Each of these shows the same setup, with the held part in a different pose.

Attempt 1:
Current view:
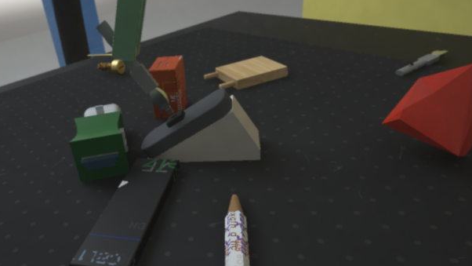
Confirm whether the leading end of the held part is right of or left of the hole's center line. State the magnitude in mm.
0 mm

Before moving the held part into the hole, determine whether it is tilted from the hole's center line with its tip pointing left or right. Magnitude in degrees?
0.0 deg

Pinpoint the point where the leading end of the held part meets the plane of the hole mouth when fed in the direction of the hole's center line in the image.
(173, 116)

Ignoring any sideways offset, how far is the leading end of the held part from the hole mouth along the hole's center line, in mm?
3 mm

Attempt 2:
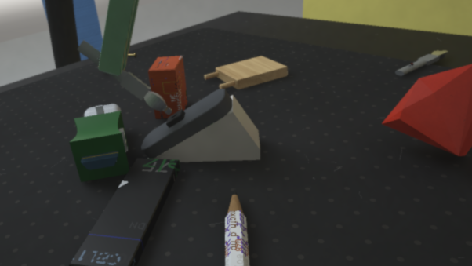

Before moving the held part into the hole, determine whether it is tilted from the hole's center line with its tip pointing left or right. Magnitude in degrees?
Right, 14.3 deg

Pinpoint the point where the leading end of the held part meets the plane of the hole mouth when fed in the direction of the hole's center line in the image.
(174, 116)

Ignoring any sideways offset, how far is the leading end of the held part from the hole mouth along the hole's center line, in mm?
3 mm

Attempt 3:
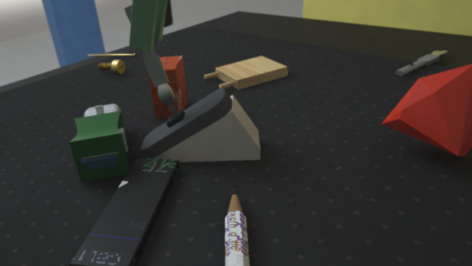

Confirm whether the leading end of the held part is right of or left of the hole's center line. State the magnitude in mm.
Right, 1 mm

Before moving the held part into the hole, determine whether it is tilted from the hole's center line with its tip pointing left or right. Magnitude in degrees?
Left, 15.6 deg

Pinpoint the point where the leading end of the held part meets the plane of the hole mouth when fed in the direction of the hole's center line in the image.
(175, 115)

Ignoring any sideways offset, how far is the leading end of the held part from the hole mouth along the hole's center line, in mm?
2 mm

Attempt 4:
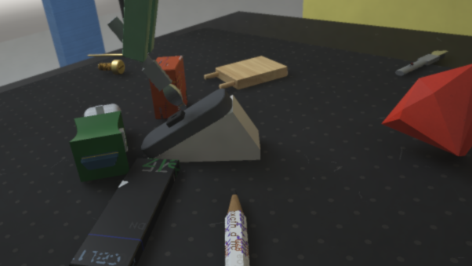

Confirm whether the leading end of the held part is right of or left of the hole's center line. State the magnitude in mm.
Right, 8 mm

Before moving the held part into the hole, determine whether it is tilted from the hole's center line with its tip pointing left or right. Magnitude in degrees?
Right, 1.5 deg

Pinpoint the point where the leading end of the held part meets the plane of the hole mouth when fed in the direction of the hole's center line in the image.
(185, 109)

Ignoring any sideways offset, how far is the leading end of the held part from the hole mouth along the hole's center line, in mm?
0 mm

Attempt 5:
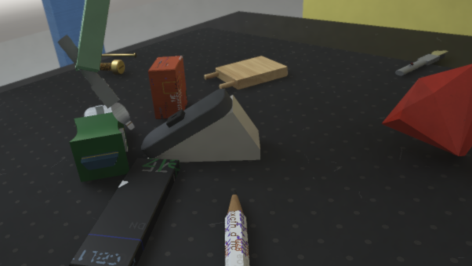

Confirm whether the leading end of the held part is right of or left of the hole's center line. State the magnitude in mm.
Left, 25 mm

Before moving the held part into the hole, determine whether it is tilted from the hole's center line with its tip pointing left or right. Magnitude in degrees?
Left, 2.2 deg

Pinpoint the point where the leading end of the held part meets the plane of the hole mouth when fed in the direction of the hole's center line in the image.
(143, 140)

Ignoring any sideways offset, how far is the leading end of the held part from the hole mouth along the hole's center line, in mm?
10 mm

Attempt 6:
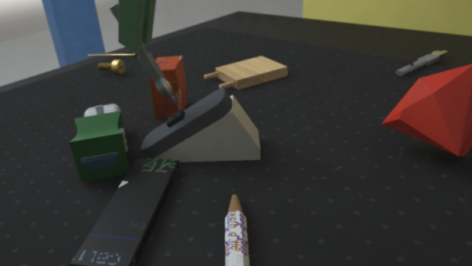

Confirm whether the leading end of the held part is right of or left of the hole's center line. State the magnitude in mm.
Right, 5 mm

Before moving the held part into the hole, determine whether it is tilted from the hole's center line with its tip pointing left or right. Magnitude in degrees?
Left, 5.9 deg

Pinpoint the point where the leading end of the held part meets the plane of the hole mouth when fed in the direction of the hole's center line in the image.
(179, 110)

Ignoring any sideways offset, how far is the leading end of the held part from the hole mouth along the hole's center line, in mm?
6 mm

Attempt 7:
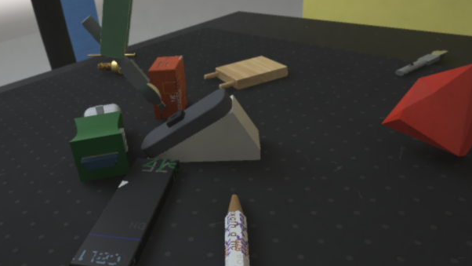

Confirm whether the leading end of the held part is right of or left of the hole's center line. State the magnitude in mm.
Left, 2 mm

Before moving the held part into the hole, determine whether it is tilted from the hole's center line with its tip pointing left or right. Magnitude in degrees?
Right, 2.3 deg

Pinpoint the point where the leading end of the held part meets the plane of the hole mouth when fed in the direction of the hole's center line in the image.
(173, 119)

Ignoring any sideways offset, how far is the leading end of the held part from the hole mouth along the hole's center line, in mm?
9 mm
